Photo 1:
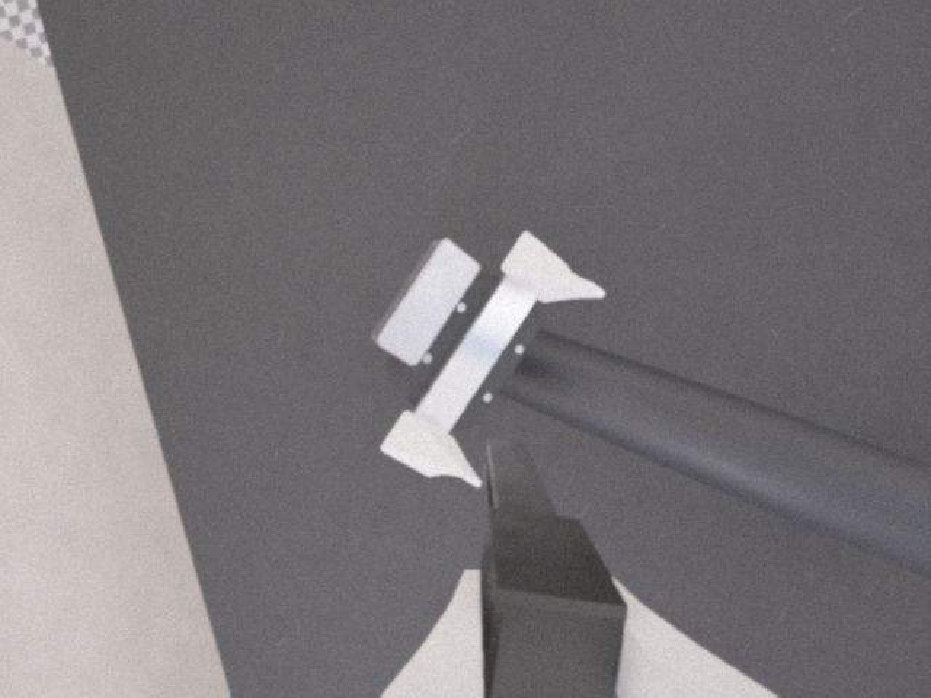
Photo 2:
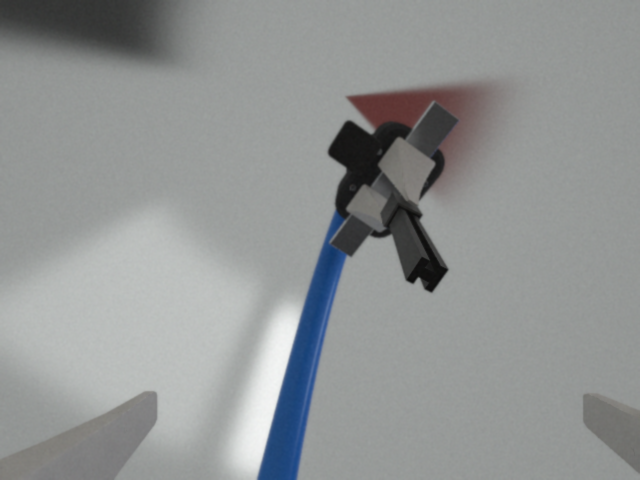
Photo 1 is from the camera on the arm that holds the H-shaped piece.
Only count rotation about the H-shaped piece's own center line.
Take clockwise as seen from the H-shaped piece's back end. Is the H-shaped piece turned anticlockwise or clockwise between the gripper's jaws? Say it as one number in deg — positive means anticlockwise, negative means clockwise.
-8.1
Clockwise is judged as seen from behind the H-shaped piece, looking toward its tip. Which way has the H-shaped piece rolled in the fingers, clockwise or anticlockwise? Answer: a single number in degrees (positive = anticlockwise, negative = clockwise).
-8.1
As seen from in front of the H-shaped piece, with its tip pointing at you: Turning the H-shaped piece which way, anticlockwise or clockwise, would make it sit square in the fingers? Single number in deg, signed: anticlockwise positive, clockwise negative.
-8.1
